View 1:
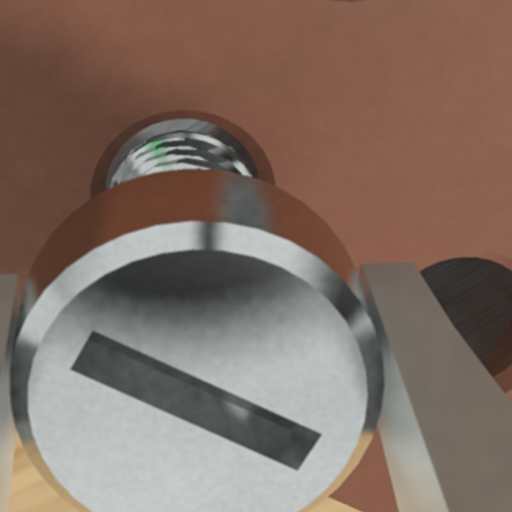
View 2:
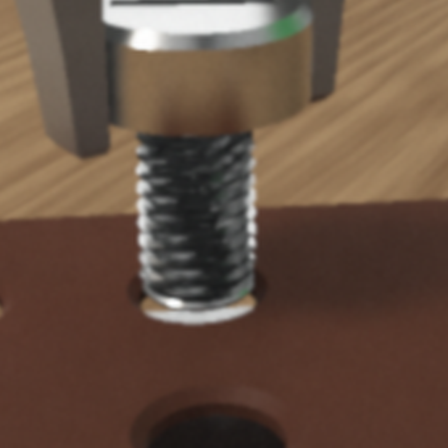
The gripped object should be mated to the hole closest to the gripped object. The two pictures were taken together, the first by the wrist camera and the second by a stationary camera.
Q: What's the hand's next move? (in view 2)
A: It's lined up and straight, so push it straight in.
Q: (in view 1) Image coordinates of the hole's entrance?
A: [183, 197]
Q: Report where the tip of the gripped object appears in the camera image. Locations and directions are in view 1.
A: [182, 197]
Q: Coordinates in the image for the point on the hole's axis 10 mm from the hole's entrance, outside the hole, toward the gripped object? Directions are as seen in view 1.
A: [185, 229]
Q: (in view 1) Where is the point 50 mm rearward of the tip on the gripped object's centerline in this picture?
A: [197, 396]
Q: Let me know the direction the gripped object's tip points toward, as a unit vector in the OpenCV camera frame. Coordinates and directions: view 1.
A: [0.00, -0.40, 0.92]
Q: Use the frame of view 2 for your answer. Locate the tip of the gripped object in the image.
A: [198, 286]
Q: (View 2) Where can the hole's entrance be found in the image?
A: [197, 287]
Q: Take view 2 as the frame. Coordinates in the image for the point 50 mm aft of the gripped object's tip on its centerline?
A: [192, 7]
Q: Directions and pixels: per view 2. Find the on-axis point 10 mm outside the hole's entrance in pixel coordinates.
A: [196, 236]
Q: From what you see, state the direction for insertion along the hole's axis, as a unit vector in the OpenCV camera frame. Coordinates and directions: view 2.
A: [0.00, 0.90, 0.44]
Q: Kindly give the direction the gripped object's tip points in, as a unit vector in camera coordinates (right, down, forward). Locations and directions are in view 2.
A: [-0.02, 0.90, 0.44]
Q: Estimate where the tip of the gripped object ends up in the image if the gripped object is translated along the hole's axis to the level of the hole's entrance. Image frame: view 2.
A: [198, 287]
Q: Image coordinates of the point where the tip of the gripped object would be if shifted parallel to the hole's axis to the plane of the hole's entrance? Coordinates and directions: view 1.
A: [182, 196]
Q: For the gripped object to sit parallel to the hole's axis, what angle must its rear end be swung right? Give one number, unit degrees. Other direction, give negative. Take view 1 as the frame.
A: 0
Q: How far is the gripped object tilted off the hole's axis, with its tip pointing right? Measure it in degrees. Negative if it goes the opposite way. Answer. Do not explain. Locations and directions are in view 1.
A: 0
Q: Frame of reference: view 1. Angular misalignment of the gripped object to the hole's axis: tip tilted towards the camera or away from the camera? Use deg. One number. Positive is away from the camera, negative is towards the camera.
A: +1
